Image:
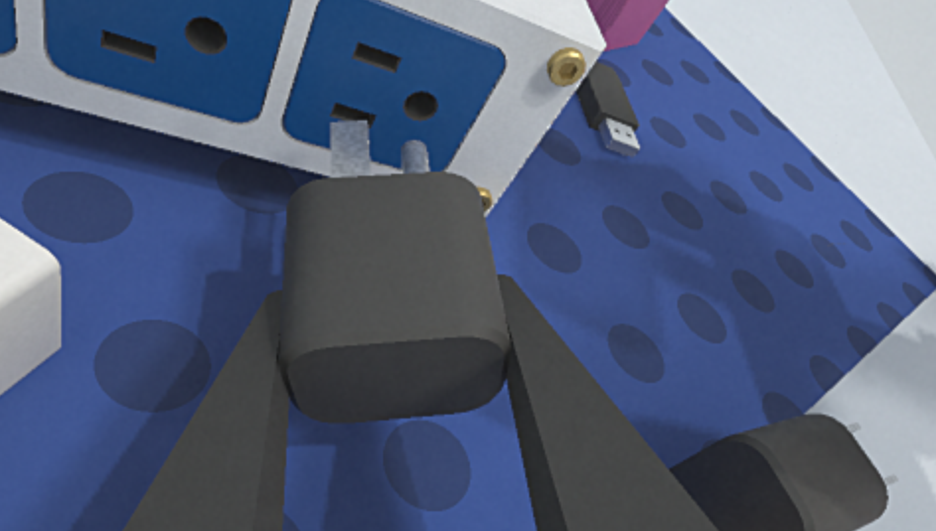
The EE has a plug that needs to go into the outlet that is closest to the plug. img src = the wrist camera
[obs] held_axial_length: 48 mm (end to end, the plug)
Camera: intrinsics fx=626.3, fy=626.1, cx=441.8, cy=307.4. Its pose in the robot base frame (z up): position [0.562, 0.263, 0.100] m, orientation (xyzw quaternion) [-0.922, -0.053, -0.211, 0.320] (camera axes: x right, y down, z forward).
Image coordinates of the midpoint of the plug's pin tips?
(381, 150)
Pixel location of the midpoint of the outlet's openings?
(391, 96)
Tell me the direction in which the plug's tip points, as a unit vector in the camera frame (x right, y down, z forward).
[-0.11, -0.81, 0.58]
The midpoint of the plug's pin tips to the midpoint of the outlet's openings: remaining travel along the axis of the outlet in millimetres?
8 mm
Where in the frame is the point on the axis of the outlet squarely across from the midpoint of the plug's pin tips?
(394, 124)
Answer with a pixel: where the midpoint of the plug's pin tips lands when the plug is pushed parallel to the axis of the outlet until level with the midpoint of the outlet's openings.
(379, 122)
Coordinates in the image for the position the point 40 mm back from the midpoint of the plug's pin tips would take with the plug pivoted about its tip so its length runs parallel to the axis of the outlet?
(394, 332)
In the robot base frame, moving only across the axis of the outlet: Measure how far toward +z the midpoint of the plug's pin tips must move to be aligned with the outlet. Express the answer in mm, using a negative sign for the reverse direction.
6
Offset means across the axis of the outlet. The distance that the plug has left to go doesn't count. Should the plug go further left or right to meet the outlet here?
right
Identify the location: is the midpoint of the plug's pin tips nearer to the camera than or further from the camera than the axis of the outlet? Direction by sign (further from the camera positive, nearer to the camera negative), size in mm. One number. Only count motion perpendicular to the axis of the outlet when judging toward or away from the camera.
6
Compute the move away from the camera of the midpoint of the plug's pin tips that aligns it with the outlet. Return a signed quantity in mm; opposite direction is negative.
-6
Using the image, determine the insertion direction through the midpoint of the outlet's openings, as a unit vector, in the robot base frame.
[-0.08, 1.00, 0.00]
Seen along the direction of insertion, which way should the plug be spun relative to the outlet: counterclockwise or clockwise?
It should be spun clockwise.
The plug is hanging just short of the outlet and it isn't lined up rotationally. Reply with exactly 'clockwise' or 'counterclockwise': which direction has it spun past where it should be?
counterclockwise
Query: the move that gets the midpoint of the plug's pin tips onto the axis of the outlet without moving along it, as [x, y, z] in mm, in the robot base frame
[0.1, 0.0, 6.1]
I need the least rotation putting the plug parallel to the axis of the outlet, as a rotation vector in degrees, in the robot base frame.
[0, 0, 0]
